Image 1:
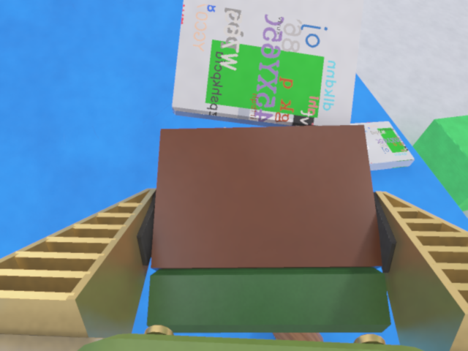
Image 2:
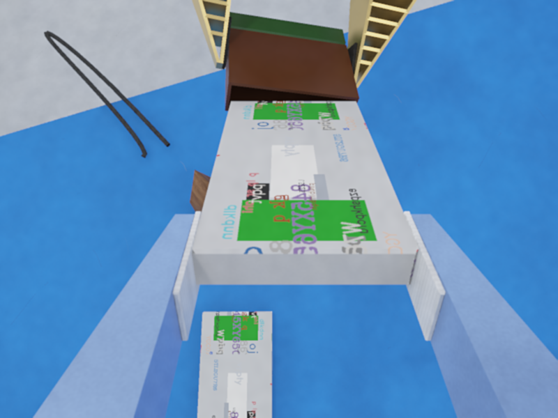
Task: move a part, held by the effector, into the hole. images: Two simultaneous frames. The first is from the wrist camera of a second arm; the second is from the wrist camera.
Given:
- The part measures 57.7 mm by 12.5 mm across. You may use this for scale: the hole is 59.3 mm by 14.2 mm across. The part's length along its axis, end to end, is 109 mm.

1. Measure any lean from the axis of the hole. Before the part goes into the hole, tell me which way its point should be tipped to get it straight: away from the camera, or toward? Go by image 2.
Toward

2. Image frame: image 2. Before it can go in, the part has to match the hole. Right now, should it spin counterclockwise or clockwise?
clockwise
